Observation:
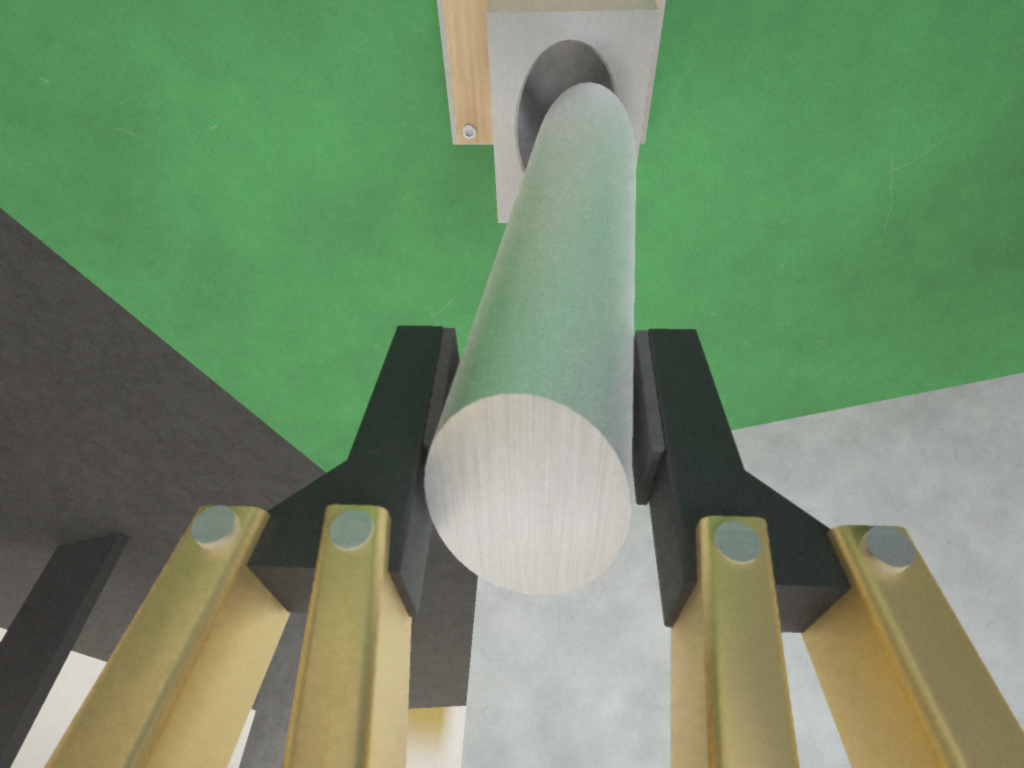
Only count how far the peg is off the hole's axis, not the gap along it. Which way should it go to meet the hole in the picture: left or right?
Left

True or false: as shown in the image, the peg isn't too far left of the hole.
True

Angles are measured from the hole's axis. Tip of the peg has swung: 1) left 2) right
2

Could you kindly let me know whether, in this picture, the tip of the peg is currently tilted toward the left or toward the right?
The tip is tilted toward the right.

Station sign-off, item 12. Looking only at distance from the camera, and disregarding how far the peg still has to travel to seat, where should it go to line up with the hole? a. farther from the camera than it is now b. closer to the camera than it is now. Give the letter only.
b

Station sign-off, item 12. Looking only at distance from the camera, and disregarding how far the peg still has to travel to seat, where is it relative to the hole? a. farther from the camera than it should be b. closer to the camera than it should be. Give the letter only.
a

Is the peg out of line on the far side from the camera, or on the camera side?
On the far side from the camera, 4.1 mm.

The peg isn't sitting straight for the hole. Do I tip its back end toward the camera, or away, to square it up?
Away
